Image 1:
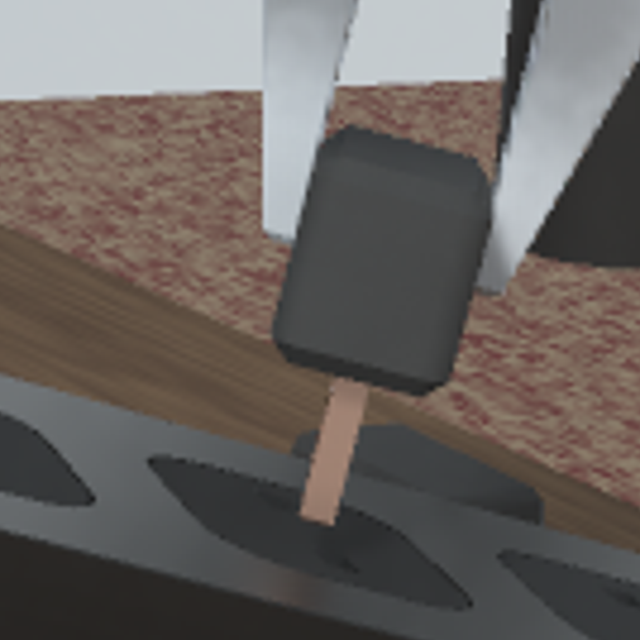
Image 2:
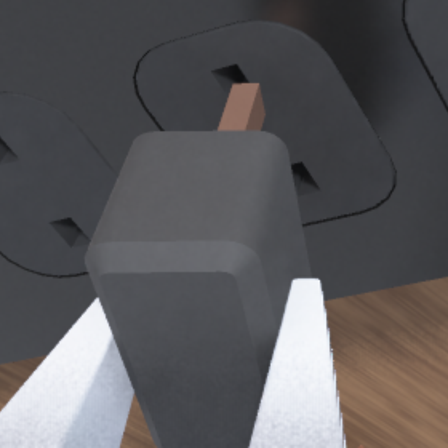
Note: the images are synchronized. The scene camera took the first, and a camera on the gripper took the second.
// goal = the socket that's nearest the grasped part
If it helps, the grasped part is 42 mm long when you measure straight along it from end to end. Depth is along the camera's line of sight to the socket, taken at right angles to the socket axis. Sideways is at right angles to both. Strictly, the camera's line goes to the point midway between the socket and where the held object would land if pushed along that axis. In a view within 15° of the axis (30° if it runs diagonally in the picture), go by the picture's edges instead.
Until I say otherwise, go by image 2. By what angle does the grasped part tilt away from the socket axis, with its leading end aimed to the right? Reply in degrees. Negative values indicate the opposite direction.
-4.7
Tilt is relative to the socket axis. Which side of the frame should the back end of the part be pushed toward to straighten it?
Left
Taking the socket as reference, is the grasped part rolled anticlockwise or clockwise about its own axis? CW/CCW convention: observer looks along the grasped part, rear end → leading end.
clockwise
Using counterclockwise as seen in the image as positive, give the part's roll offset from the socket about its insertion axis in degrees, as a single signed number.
-20.5
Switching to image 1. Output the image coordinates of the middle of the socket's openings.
[307, 531]
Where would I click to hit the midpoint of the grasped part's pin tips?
[319, 501]
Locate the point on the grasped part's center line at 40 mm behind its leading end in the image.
[405, 174]
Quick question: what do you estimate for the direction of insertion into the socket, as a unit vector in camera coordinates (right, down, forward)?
[-0.34, 0.93, 0.16]
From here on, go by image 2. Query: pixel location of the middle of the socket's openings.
[268, 133]
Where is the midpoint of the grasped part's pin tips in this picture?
[260, 148]
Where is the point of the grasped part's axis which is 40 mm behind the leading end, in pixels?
[202, 361]
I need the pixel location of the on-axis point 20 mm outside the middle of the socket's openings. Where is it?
[231, 223]
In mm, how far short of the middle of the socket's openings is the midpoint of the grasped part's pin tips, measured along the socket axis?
4 mm
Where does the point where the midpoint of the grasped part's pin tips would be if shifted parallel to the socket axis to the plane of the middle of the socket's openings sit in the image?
[267, 132]
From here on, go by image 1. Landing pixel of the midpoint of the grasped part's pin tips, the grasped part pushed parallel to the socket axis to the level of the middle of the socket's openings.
[308, 531]
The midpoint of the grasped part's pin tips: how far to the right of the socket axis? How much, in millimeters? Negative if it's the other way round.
0
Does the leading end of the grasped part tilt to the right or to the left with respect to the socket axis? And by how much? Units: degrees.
right, 5.0°
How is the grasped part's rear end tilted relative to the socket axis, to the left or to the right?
left
